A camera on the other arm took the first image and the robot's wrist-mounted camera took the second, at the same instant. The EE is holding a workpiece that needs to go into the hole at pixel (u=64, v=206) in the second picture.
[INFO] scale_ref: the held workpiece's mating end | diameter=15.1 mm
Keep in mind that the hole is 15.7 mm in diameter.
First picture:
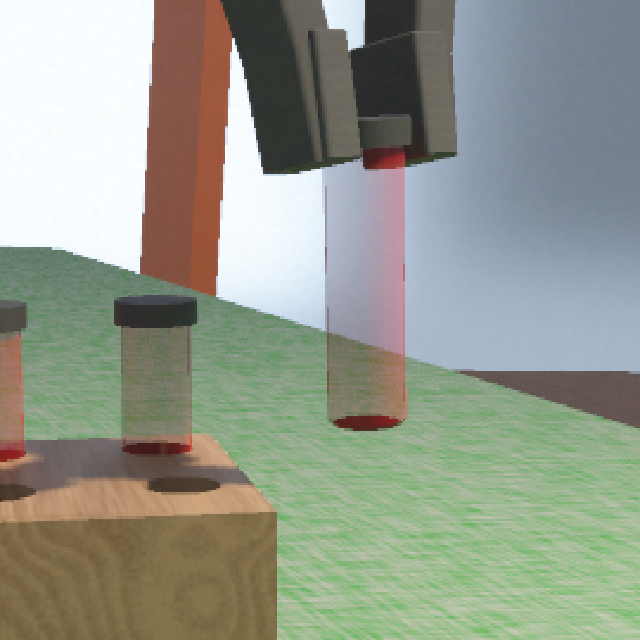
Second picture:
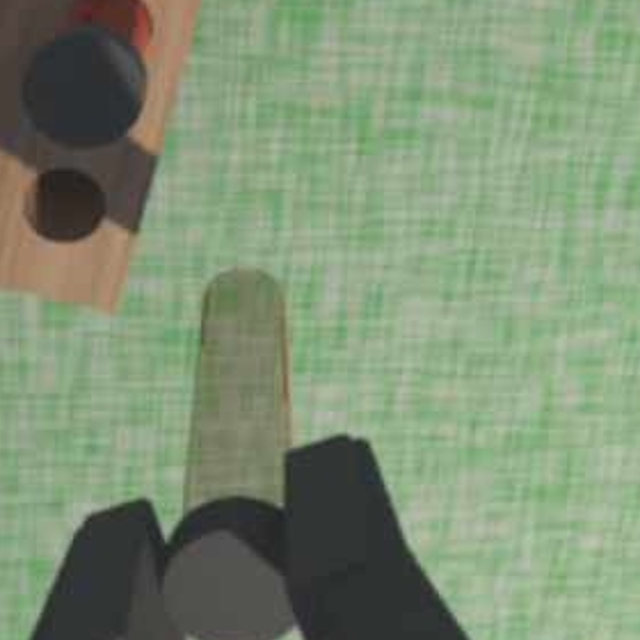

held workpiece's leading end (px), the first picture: [367, 422]
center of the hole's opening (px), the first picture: [181, 485]
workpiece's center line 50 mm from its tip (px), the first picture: [363, 164]
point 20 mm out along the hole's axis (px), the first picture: [180, 384]
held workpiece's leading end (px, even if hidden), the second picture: [244, 301]
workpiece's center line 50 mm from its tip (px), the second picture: [237, 532]
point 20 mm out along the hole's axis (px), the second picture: [44, 263]
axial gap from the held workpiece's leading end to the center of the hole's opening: 11.9 mm
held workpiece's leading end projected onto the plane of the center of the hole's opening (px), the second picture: [242, 265]
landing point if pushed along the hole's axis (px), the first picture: [366, 482]
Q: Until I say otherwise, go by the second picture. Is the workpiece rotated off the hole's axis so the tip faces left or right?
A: right
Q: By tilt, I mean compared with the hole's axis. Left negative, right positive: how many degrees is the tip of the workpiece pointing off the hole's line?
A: 2°
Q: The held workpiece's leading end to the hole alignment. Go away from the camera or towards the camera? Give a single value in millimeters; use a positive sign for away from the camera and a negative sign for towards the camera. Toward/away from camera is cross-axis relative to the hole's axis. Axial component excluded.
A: -8.5
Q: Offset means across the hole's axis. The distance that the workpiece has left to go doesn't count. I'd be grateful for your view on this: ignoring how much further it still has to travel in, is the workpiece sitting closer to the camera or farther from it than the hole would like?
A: farther
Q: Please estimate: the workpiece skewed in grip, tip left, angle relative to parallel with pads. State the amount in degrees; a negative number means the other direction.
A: -2
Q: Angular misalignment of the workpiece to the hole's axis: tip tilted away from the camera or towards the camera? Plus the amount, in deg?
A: towards, 1 deg
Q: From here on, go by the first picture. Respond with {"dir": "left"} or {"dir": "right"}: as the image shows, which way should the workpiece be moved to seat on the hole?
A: {"dir": "left"}
